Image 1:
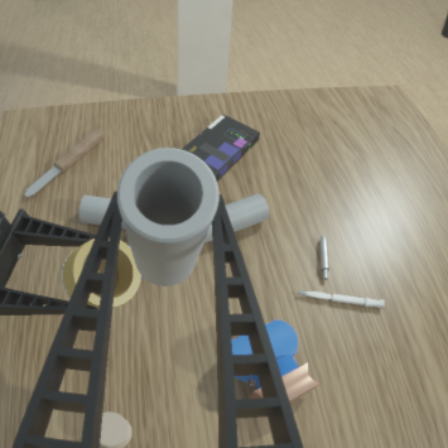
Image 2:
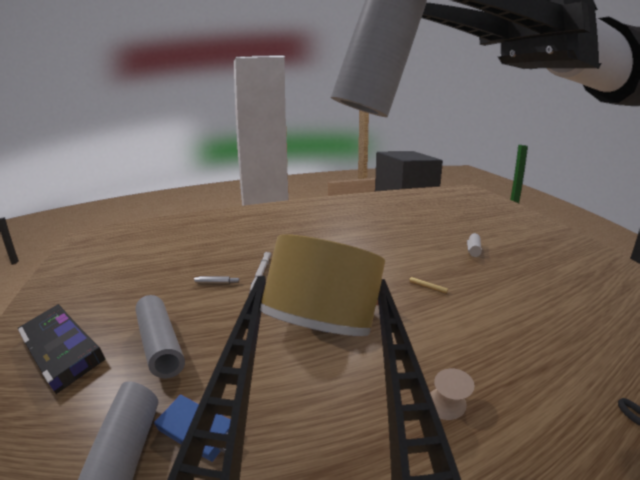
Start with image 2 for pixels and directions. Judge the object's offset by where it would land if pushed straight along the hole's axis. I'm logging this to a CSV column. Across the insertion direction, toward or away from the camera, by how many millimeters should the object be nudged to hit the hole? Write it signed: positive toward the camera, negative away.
3.5
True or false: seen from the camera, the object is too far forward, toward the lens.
False
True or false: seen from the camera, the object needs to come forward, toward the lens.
True
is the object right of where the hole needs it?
no
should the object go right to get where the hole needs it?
yes
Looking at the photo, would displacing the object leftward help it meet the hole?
No
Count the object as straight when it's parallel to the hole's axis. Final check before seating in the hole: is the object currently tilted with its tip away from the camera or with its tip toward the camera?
It is tilted with its tip 26° away from the camera.
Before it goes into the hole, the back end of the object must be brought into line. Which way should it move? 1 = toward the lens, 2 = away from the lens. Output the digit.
2
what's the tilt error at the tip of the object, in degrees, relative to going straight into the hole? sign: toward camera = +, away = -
-26°
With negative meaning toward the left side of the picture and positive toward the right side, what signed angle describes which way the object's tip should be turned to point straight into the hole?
+7°
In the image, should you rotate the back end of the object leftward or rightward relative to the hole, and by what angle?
Leftward, 7°
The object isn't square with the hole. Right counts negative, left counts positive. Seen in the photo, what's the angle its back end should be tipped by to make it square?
7°
